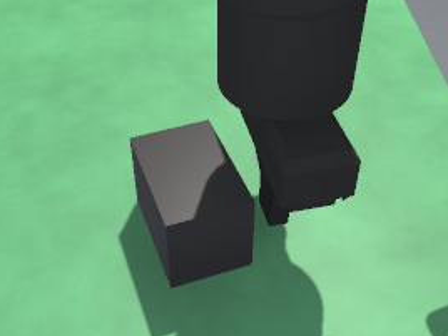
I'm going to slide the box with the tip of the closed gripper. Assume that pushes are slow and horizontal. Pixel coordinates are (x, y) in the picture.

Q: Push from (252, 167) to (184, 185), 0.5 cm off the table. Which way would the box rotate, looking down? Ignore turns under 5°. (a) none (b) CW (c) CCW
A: c
